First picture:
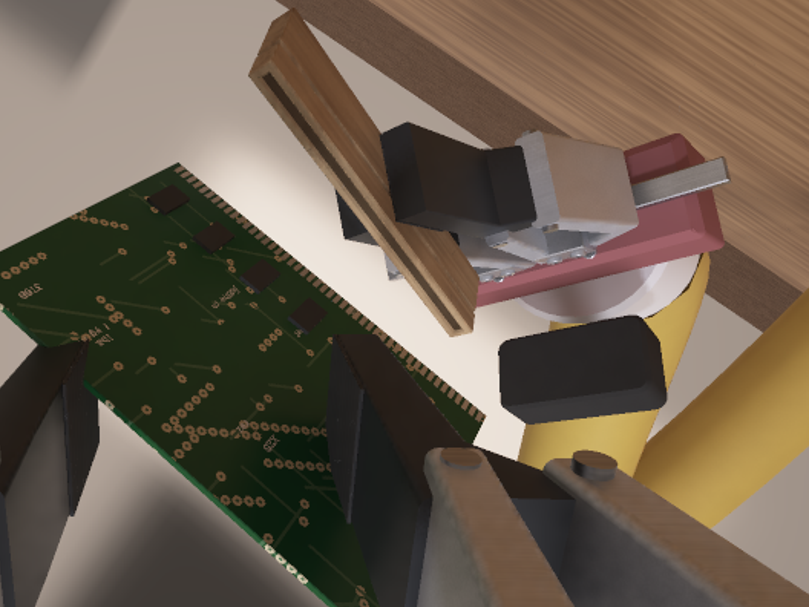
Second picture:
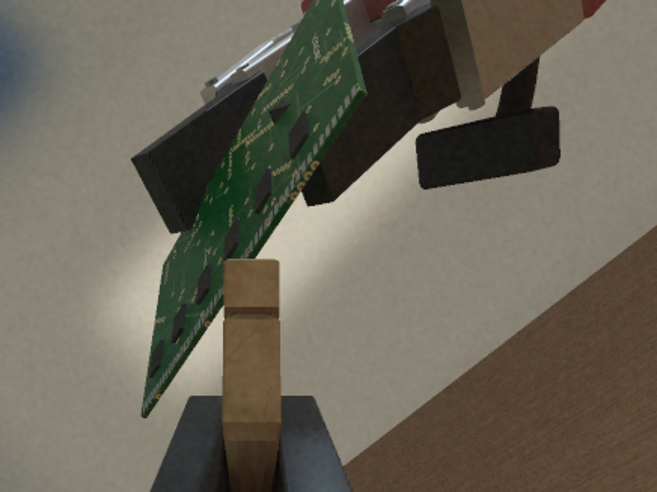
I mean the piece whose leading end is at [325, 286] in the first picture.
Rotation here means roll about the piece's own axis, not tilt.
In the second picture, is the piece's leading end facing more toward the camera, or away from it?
toward
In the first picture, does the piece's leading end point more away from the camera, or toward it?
away
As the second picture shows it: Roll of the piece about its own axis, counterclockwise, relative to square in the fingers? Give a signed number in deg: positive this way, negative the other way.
27
